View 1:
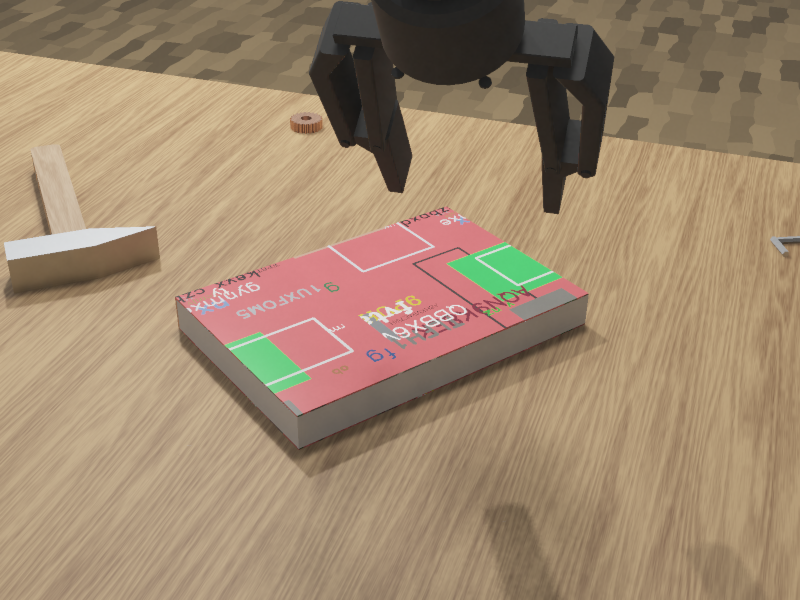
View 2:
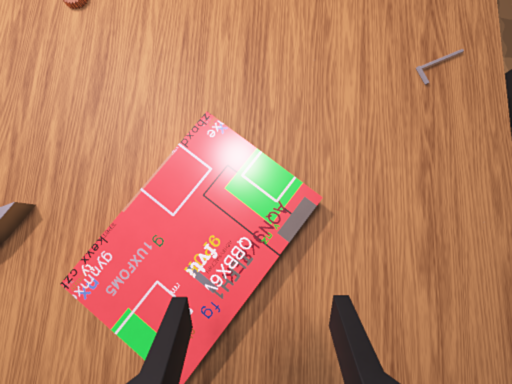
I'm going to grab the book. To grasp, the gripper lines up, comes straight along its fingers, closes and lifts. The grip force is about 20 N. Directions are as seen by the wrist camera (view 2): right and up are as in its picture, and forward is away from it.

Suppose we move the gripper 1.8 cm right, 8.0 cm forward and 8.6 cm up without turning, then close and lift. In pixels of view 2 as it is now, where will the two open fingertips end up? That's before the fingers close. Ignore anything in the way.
[237, 159] and [325, 157]

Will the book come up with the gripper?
No

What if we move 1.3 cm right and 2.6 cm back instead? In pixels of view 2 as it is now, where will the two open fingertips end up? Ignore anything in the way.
[206, 341] and [381, 340]

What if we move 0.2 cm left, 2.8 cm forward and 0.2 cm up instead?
[198, 288] and [314, 287]
